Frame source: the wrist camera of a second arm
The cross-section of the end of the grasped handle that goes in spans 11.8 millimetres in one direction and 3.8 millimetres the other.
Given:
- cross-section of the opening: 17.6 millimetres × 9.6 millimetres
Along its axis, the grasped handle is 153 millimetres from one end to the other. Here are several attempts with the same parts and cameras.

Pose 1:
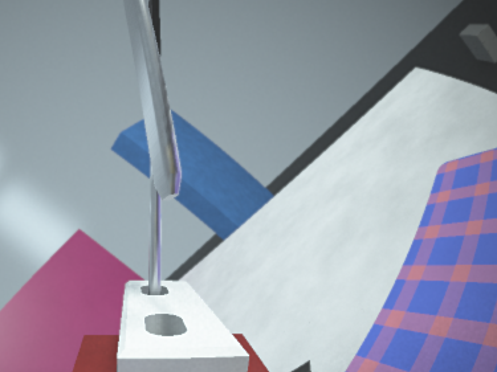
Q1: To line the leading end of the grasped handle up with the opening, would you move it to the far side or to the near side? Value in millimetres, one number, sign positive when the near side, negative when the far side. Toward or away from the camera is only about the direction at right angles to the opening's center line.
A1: -2.1

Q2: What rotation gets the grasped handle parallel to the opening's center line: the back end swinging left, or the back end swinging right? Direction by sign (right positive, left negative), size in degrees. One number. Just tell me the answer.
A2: 8

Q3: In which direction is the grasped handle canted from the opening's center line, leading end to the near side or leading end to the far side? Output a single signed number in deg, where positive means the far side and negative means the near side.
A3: -6

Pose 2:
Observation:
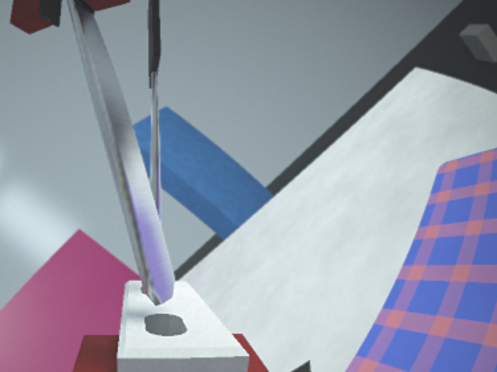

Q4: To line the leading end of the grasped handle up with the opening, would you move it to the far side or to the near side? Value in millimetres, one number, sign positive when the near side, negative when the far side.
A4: 5.5

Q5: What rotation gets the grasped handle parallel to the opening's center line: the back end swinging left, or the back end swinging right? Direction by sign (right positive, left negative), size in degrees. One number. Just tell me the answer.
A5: 15

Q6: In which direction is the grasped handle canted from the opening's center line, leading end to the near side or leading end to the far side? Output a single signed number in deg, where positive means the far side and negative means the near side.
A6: 0

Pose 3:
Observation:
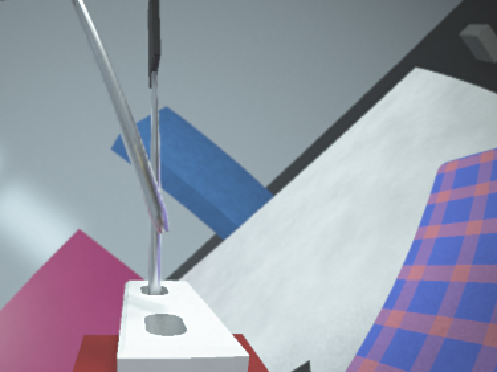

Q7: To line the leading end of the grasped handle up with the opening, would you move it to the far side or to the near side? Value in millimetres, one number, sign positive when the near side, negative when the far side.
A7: 5.3

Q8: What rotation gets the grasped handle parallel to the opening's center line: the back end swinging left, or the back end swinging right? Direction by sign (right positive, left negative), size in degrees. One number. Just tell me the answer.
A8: 19

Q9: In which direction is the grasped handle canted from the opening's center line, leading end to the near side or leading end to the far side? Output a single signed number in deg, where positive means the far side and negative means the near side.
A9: -4

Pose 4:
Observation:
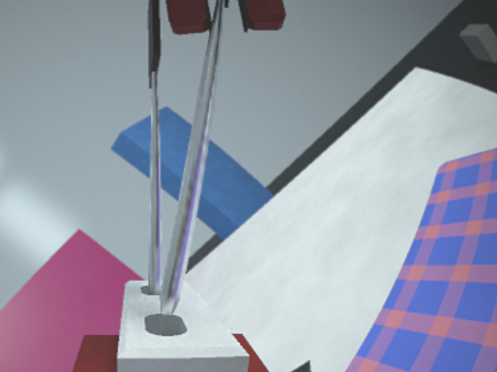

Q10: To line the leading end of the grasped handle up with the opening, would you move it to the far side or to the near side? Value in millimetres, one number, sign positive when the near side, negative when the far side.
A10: -1.7

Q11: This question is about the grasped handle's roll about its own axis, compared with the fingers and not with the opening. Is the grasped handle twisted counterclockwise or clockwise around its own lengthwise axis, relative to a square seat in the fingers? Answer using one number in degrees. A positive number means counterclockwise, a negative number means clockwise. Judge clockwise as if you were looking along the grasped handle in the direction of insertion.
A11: 2

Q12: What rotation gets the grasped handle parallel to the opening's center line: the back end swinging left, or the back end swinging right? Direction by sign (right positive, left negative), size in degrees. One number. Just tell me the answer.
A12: -10

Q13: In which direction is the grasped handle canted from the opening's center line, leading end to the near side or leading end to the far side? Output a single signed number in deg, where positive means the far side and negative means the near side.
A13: -12

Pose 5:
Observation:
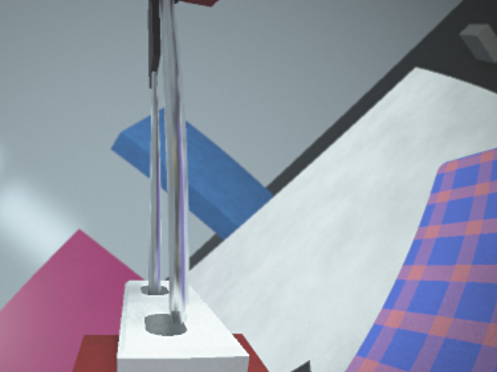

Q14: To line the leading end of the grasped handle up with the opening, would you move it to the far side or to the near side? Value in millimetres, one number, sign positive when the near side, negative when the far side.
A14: 2.8

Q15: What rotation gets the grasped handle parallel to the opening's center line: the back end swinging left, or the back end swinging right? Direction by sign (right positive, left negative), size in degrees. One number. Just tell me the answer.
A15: 2

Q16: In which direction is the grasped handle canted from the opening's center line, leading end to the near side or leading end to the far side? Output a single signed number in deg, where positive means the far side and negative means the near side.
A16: 2

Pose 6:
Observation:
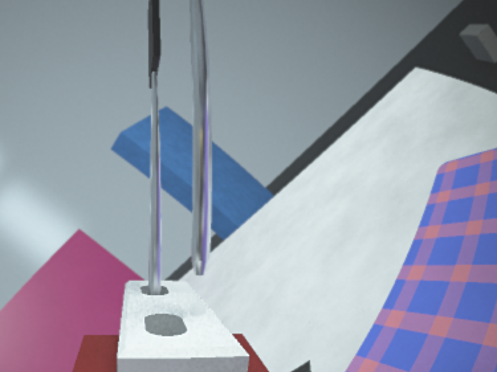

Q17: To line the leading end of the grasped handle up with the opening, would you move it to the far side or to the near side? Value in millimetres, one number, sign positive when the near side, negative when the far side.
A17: 8.6

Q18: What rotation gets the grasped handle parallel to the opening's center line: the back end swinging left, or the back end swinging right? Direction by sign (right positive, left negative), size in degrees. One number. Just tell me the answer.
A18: 0

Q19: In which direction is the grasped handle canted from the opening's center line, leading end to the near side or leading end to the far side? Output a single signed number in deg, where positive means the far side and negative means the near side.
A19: 3

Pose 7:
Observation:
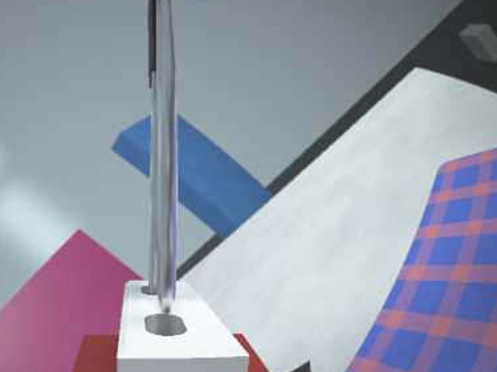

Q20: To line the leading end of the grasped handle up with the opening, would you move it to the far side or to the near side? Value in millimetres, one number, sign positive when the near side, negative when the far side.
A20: 0.0

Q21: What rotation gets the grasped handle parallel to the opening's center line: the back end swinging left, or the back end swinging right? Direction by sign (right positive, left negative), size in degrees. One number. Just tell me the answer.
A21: 0

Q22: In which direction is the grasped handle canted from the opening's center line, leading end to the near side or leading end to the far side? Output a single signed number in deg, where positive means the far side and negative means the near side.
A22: 0

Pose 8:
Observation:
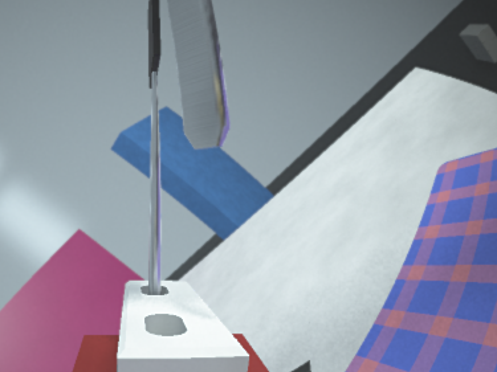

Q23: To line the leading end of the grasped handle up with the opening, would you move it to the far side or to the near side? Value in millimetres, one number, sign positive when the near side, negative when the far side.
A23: -3.8

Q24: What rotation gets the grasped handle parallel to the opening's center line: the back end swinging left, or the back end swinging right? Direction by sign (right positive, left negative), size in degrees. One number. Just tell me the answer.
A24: 5

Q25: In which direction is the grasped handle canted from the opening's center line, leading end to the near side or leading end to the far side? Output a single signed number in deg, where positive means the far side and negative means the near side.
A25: 6
